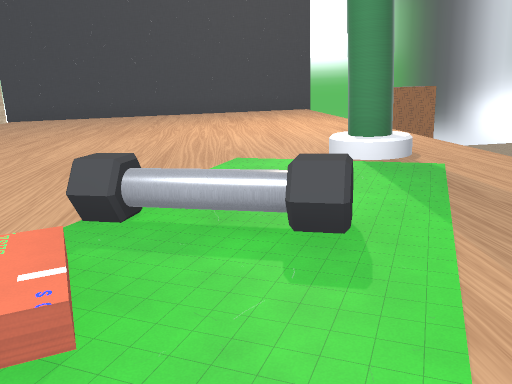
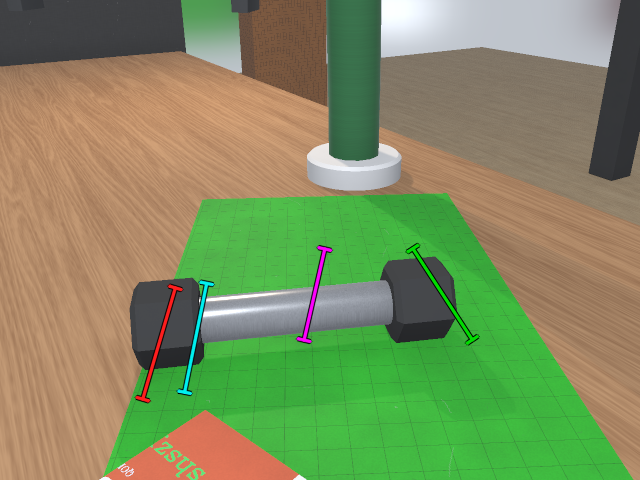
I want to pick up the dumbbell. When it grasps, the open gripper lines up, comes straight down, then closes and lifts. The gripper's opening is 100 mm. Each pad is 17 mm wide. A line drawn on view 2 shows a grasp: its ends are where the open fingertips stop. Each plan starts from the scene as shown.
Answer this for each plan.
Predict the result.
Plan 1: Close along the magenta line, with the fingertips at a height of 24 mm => It slips out of the fingers as they lift.
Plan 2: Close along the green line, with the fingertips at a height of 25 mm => It slips out of the fingers as they lift.
